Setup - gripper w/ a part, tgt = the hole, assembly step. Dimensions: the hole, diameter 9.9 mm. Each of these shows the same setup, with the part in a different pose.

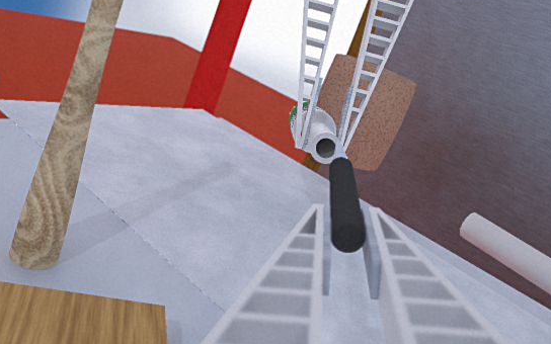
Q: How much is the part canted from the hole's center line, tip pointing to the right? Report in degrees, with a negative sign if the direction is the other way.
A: 5

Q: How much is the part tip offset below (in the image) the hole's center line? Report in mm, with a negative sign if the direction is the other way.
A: -3.1

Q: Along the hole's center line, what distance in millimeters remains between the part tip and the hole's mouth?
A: Unclear from nearly end-on: about 0 to 17 mm. A look from the side would settle it.

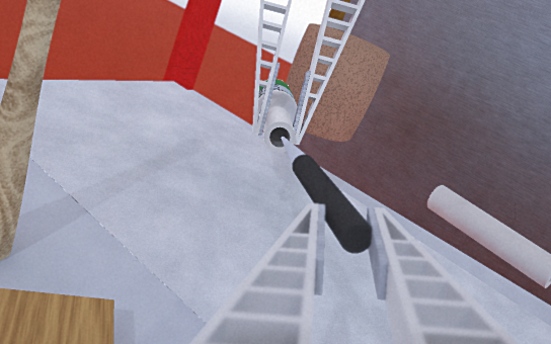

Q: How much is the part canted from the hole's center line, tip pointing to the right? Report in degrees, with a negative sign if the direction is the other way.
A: -7

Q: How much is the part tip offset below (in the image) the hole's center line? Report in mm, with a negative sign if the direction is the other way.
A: 0.1

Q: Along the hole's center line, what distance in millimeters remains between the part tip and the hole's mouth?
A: Unclear from nearly end-on: about 0 to 17 mm. A look from the side would settle it.

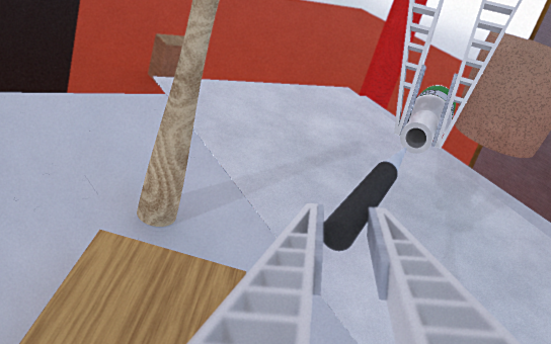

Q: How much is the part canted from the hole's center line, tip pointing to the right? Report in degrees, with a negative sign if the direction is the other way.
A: 1

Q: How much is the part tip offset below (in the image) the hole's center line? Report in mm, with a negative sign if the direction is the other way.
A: 4.0

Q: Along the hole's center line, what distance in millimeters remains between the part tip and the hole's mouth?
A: Unclear from nearly end-on: about 0 to 24 mm. A look from the side would settle it.

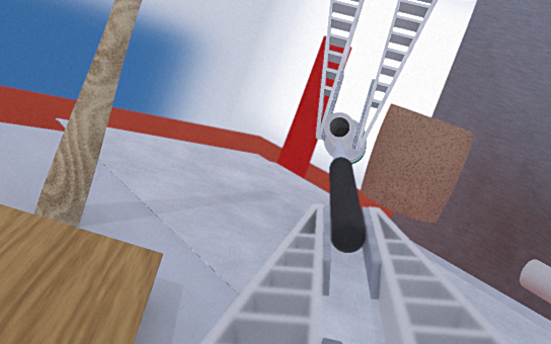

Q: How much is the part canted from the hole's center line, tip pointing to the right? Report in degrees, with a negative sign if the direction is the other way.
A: -3

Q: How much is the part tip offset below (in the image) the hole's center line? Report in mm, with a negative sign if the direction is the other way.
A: 7.5

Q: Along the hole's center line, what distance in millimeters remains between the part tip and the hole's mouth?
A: Unclear from nearly end-on: about 0 to 19 mm. A look from the side would settle it.

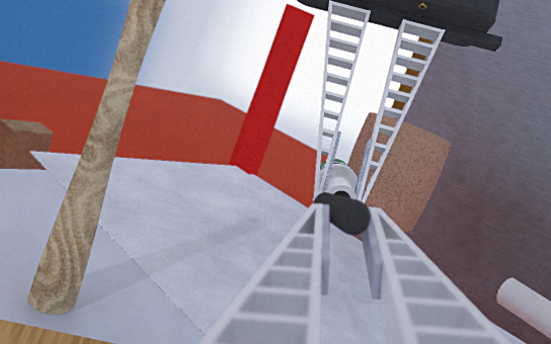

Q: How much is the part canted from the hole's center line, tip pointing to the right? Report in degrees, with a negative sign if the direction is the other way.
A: -5

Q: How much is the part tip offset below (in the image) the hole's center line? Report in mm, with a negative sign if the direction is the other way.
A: -0.8

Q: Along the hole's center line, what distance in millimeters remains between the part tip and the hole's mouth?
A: Unclear from nearly end-on: about 0 to 16 mm. A look from the side would settle it.
